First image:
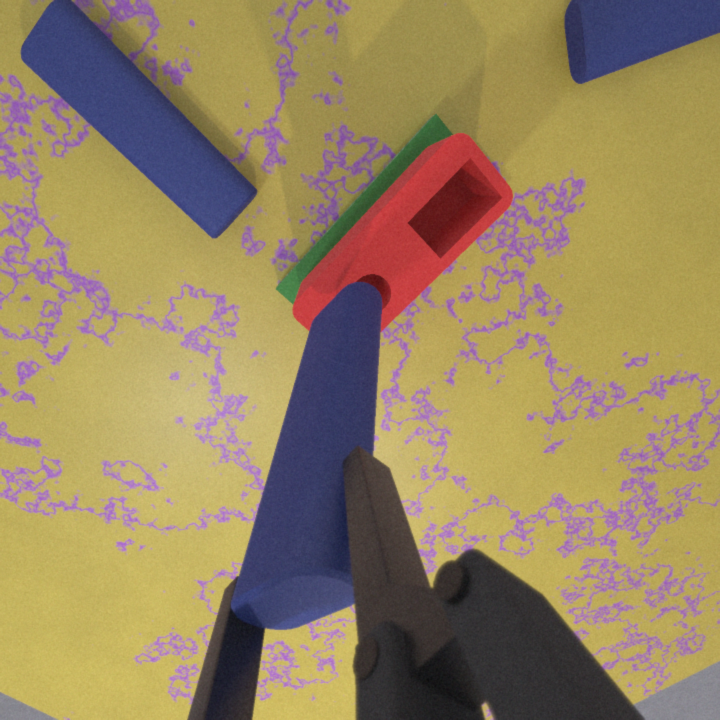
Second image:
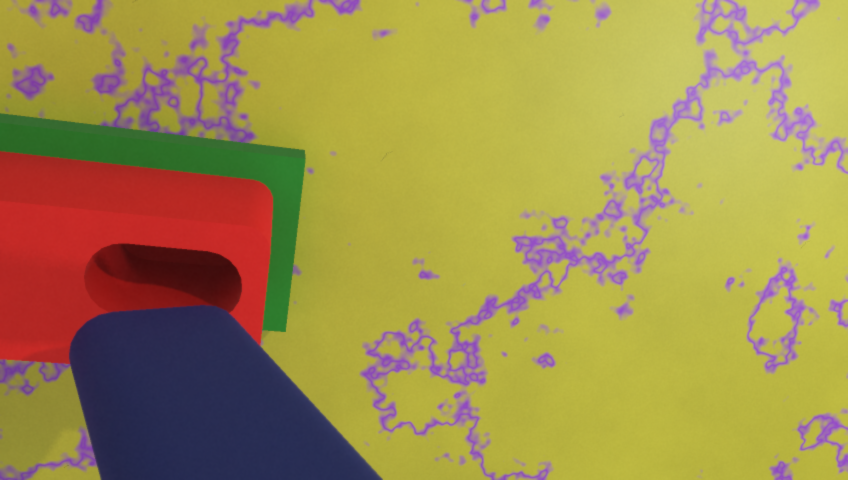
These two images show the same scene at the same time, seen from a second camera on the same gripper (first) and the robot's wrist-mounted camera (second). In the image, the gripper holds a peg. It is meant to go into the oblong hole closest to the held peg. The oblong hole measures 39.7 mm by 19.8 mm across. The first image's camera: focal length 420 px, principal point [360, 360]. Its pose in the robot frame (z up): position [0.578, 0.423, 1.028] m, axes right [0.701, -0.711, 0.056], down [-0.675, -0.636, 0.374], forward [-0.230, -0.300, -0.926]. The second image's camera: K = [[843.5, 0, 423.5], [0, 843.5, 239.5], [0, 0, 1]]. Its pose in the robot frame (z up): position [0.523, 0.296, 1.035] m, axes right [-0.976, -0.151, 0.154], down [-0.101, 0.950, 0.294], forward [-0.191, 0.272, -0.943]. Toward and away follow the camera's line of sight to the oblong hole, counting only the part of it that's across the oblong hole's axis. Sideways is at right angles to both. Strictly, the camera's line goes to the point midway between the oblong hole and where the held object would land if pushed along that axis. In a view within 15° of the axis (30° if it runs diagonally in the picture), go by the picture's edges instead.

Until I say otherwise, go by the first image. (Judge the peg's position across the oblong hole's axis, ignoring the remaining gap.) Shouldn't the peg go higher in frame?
No

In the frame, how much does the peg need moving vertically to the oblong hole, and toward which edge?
3 mm, toward the bottom edge

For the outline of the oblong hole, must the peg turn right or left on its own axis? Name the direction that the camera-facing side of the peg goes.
right

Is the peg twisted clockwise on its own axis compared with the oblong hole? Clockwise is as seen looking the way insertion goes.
no

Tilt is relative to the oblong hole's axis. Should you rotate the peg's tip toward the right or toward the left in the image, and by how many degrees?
Toward the left, 7.2°

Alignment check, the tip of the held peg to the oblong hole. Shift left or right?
right

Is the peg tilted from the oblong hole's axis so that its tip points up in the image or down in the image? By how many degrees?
up, 17.0°

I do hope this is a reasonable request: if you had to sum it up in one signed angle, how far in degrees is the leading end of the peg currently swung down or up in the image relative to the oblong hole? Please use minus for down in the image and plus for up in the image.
+17.0°

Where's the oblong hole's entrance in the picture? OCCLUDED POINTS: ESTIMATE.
[357, 307]

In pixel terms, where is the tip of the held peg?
[345, 314]

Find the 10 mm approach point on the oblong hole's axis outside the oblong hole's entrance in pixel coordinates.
[358, 313]

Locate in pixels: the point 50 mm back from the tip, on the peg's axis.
[332, 389]

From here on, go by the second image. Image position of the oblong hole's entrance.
[164, 283]

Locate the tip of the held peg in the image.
[158, 346]

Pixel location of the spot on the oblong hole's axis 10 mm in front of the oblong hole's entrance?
[158, 297]

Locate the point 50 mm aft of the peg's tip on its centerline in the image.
[206, 429]

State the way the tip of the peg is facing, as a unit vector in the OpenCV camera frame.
[-0.45, -0.20, 0.87]

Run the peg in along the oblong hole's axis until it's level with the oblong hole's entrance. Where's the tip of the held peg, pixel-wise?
[171, 309]

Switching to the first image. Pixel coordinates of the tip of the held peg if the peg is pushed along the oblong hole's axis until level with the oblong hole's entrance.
[344, 301]
